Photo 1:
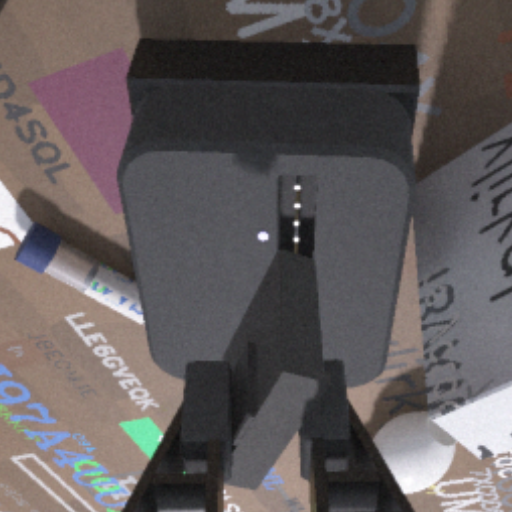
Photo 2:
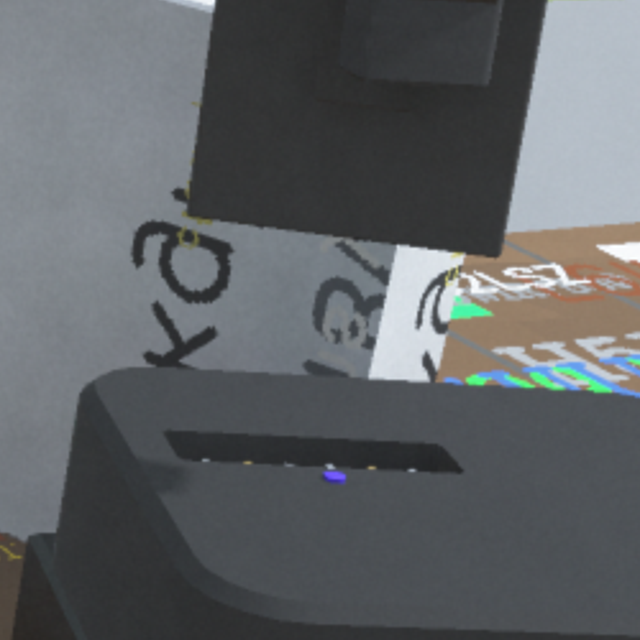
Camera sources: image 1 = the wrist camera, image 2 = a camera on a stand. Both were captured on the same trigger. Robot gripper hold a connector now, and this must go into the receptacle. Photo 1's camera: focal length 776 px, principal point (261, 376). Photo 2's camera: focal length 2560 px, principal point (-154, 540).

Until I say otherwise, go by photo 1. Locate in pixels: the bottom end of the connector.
(266, 311)
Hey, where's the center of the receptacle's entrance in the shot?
(296, 236)
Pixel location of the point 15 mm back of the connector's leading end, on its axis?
(267, 377)
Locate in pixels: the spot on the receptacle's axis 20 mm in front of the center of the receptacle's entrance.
(291, 309)
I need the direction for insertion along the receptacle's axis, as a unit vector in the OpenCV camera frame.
[0.07, -0.77, 0.63]
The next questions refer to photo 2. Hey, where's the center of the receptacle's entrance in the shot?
(313, 451)
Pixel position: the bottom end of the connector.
(342, 230)
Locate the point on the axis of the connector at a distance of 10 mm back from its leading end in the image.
(360, 121)
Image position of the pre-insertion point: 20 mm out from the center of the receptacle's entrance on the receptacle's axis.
(354, 256)
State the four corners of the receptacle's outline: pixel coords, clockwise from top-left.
(160, 429), (440, 443), (467, 474), (179, 460)
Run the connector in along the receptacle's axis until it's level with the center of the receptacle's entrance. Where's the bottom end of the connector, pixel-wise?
(293, 468)
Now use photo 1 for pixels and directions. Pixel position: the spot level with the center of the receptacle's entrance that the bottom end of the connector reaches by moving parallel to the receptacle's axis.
(274, 222)
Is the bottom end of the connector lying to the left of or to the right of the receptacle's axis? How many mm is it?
4.4 mm left
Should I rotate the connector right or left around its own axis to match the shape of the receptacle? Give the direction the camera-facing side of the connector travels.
Left
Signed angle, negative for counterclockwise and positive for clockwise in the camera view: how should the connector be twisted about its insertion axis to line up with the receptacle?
-22°
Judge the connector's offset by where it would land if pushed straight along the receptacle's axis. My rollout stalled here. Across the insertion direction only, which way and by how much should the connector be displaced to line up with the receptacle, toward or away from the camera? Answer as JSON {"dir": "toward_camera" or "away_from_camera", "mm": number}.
{"dir": "away_from_camera", "mm": 3.1}
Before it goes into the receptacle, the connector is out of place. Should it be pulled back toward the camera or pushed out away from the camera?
Pushed out
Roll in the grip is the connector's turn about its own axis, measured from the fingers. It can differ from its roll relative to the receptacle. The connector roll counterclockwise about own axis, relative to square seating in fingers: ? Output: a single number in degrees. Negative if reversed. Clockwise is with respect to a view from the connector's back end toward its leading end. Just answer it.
-22
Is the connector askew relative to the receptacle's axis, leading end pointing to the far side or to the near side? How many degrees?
1° to the far side
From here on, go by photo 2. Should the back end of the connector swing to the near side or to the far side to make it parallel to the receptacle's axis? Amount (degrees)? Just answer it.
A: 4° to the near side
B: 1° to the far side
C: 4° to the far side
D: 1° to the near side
A
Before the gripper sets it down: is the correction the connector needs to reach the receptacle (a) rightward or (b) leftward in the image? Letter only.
a
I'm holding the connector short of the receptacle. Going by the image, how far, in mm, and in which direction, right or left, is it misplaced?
1.5 mm, left
